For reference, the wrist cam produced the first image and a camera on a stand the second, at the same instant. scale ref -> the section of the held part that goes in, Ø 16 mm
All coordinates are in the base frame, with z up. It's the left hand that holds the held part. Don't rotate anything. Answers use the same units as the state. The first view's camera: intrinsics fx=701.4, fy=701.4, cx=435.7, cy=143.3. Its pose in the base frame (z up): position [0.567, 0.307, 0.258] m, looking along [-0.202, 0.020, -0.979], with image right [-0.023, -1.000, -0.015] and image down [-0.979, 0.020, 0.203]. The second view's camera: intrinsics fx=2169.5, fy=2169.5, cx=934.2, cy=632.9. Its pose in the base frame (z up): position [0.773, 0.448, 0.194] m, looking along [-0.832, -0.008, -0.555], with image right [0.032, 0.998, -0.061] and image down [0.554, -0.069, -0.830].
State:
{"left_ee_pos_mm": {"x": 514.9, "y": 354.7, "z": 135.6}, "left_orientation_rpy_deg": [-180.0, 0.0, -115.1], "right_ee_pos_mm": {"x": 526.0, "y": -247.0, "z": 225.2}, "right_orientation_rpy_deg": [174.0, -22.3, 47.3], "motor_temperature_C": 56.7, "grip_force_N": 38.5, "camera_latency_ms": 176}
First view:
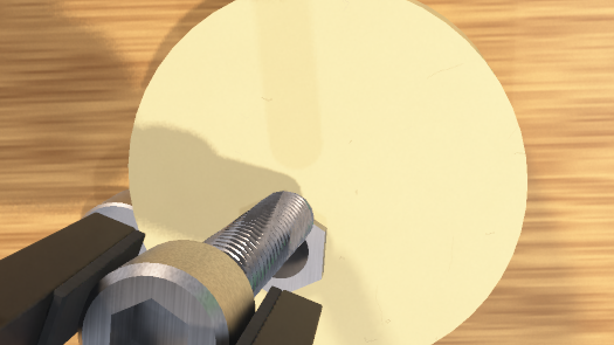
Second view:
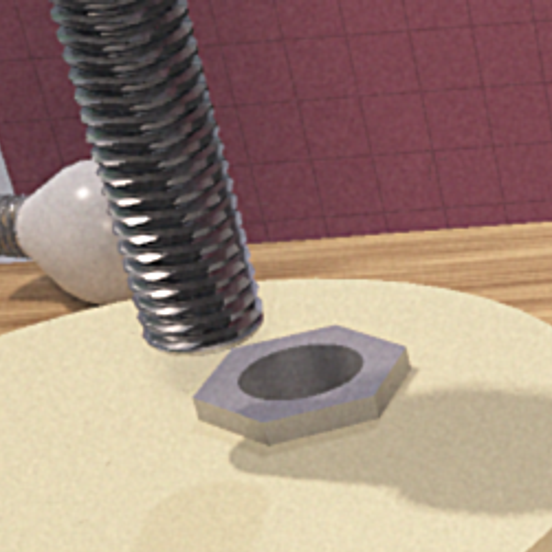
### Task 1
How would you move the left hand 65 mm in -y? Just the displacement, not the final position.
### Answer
{"x": 0.0, "y": -65.0, "z": 0.0}
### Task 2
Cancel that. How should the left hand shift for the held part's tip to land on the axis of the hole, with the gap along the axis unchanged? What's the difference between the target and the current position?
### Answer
{"x": -14.9, "y": 6.3, "z": 0.0}
